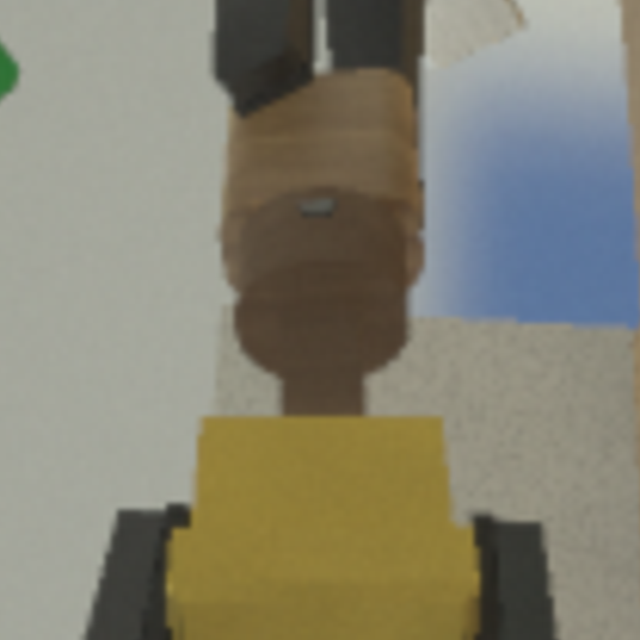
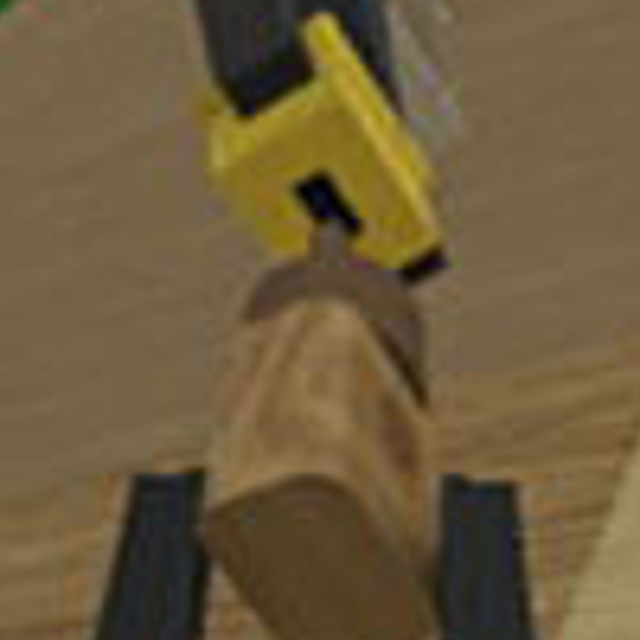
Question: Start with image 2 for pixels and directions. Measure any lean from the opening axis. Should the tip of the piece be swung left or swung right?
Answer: It should be swung left.

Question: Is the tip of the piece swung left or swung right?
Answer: It's swung right.

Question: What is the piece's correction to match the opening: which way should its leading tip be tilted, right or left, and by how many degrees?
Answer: Left, 9 degrees

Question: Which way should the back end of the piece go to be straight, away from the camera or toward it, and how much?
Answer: Toward the camera, 3 degrees.

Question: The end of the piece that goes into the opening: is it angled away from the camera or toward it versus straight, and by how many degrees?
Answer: Toward the camera, 3°

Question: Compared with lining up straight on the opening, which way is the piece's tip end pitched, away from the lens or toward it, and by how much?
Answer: Toward the lens, 3°

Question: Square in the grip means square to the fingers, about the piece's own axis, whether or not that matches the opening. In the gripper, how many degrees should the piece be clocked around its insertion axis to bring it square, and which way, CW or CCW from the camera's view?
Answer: 27° CW

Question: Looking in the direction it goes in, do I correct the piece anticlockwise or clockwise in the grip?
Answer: clockwise

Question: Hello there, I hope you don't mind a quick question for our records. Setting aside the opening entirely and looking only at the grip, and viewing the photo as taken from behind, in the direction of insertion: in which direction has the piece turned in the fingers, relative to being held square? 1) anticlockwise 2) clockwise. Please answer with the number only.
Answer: 1
